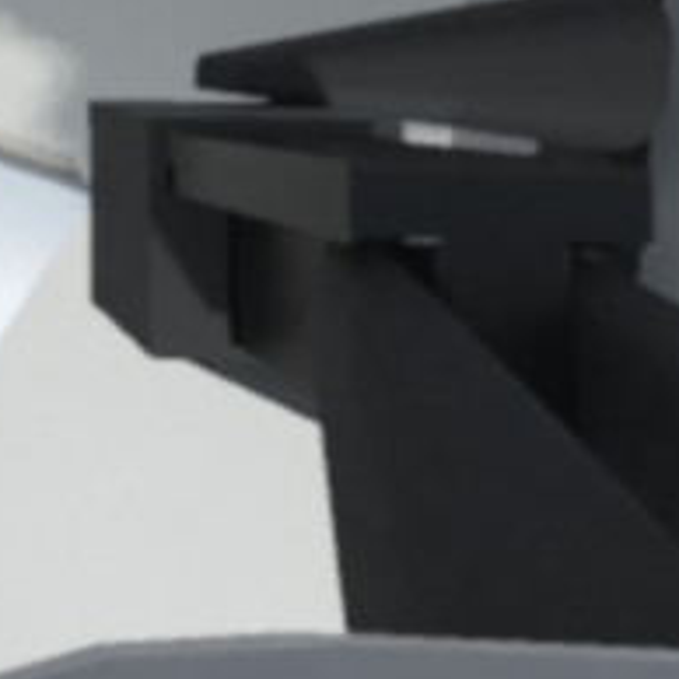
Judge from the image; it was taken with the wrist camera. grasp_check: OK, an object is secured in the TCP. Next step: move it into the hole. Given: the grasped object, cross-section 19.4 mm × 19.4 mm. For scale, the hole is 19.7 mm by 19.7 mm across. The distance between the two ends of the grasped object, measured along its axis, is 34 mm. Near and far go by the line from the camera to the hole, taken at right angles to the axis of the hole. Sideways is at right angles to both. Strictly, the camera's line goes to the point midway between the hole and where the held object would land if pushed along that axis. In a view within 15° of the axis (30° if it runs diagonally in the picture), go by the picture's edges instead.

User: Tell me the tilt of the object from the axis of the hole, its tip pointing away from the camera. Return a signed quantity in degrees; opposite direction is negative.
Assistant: -0.9

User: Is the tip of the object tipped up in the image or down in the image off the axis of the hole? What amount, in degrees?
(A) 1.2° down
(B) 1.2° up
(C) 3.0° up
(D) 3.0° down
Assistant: D
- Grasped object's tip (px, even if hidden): (282, 242)
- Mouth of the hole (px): (276, 240)
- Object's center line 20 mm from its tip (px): (395, 278)
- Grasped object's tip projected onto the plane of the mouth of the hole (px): (275, 239)
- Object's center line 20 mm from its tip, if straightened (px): (385, 289)
